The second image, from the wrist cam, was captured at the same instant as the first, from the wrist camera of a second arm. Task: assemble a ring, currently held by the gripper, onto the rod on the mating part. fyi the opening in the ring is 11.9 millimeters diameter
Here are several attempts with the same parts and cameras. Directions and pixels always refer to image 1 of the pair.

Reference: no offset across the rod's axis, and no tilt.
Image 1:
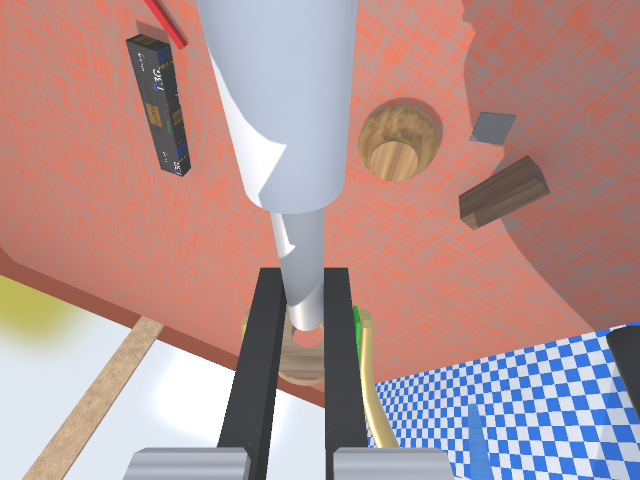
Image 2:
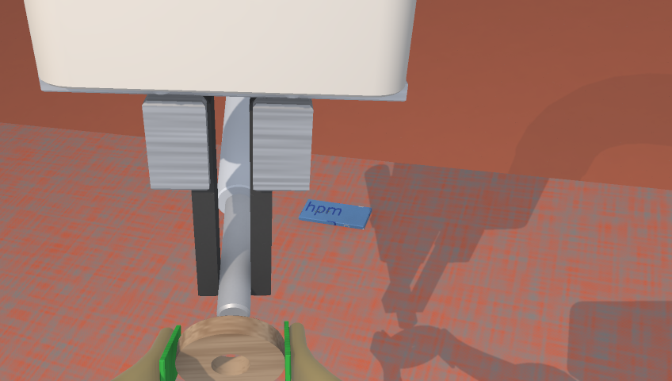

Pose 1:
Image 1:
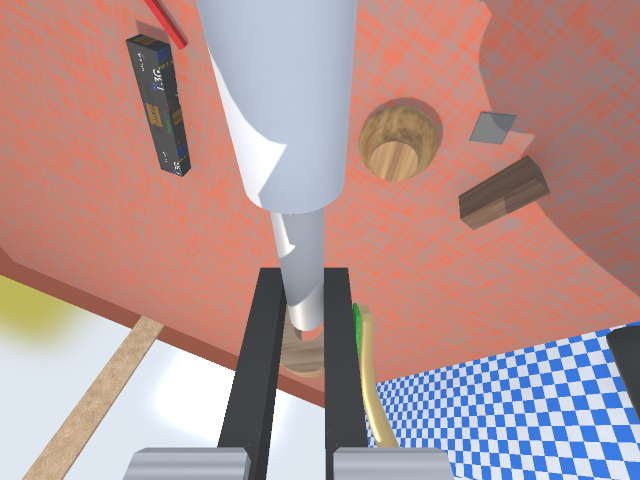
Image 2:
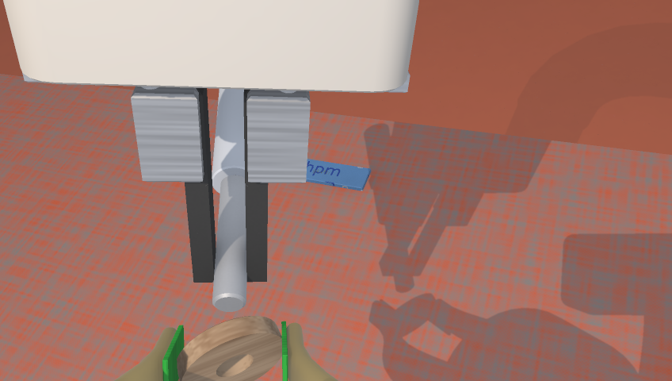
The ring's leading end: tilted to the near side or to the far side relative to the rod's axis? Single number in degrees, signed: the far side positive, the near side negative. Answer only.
3

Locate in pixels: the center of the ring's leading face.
[308, 325]

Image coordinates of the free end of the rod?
[306, 316]

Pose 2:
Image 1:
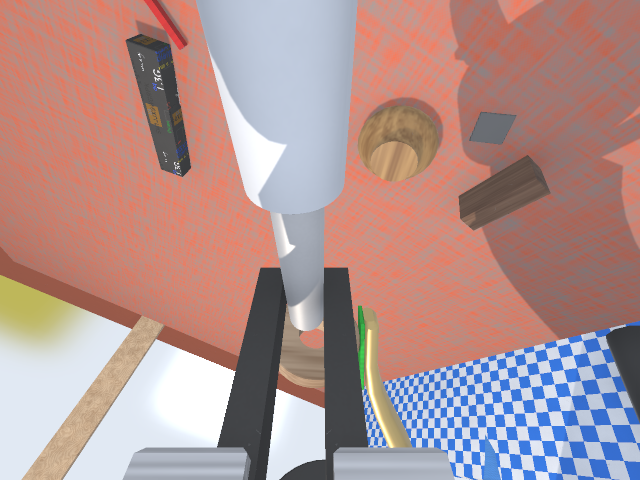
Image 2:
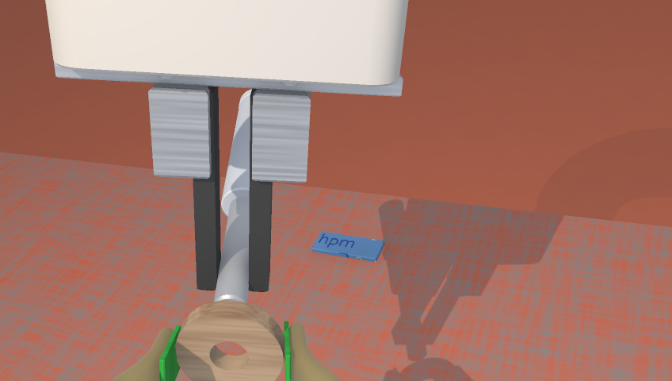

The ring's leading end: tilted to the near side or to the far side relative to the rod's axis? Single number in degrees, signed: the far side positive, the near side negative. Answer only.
8

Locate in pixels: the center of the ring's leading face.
[315, 333]

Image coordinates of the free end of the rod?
[306, 316]
